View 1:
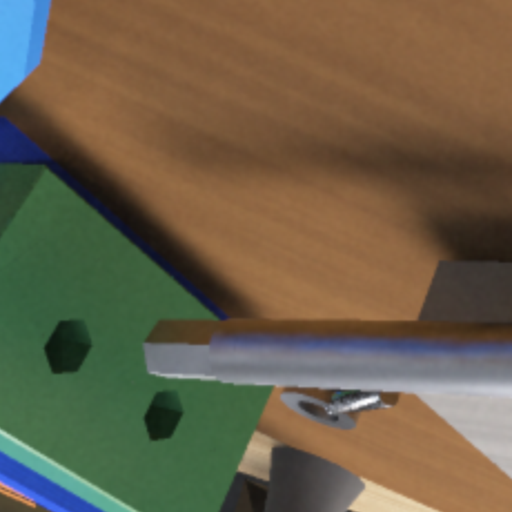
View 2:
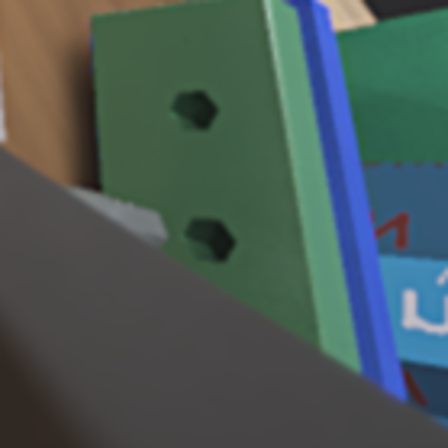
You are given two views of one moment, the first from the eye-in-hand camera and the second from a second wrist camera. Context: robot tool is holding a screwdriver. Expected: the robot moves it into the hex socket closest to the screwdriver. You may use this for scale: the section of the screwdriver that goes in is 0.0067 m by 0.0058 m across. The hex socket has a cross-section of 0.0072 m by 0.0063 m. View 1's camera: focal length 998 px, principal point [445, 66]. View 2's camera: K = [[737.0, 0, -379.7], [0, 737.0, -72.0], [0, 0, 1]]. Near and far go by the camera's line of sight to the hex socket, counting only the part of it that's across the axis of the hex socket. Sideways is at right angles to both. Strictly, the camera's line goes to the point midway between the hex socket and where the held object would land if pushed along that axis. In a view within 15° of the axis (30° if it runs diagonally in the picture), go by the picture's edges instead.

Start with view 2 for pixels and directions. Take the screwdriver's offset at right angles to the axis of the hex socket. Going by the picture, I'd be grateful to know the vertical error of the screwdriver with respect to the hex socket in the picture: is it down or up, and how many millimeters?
Down, 1 mm
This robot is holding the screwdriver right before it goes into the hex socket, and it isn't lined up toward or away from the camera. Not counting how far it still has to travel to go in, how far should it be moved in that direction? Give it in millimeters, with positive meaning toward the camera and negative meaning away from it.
+1 mm
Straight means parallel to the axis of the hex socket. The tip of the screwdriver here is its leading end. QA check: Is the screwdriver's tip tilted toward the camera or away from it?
The tip is tilted 5° toward the camera.
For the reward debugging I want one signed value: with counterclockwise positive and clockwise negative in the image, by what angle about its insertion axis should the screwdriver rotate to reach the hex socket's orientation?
13°
